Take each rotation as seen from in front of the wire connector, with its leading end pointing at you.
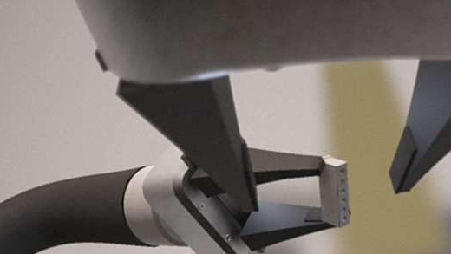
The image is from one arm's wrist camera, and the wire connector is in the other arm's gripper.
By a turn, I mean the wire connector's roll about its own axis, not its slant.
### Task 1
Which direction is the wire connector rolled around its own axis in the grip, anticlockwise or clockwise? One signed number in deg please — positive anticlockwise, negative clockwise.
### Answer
-25
